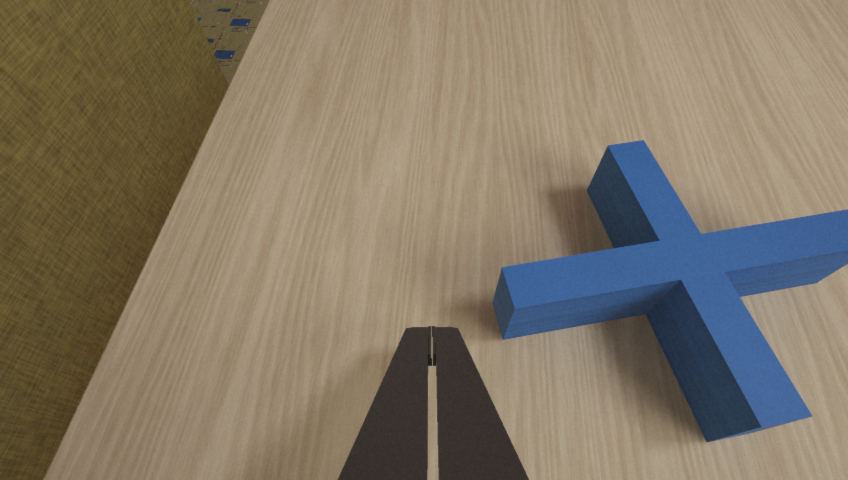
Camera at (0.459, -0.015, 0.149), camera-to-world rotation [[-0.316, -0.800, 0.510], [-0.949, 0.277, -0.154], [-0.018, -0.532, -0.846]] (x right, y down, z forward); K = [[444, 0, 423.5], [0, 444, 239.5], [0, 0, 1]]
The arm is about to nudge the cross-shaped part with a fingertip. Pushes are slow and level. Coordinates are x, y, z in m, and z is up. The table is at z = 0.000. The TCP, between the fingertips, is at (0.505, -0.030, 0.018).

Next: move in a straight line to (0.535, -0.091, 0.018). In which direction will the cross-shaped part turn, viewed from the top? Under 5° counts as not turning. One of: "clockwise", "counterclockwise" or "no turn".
clockwise

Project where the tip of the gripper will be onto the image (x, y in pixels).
(562, 206)

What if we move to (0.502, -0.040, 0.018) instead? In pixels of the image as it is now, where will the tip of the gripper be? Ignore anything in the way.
(462, 330)
